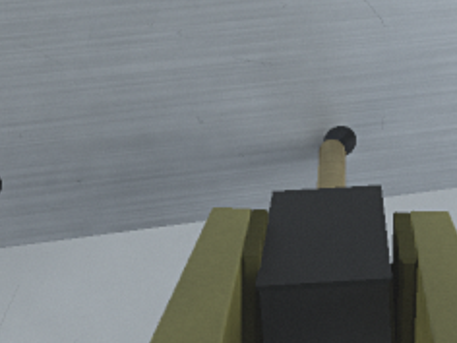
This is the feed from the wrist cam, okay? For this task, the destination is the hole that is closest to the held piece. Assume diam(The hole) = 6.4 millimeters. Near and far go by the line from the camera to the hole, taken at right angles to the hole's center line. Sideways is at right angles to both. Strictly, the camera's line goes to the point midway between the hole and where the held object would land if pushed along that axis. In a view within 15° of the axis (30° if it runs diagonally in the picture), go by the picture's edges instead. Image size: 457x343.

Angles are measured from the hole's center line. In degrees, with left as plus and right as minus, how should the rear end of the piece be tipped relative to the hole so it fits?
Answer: -7°

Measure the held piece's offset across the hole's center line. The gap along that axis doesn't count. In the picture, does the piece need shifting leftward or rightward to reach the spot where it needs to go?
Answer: It needs shifting rightward.

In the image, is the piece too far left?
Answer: Yes

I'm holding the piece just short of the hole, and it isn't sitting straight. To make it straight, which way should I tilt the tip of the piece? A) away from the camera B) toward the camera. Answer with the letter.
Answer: B

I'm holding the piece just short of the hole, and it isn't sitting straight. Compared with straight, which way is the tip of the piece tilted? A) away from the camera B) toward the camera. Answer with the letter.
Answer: A
